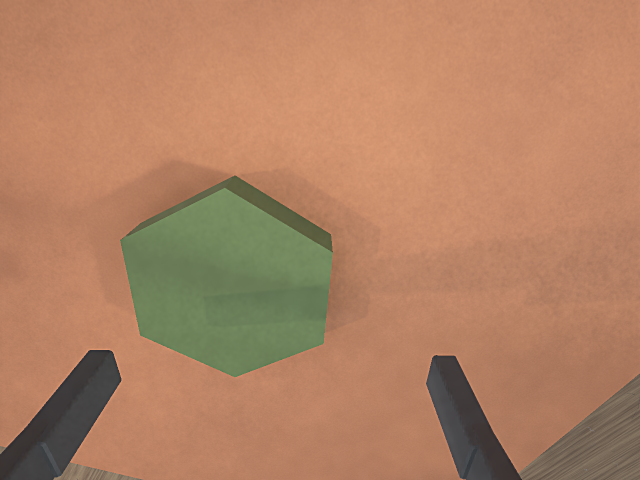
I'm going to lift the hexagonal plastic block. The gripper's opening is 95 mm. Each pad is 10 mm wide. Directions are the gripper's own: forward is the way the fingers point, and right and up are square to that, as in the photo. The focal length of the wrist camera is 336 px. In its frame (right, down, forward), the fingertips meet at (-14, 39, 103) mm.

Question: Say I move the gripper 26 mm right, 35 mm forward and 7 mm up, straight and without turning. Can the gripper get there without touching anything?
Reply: No.
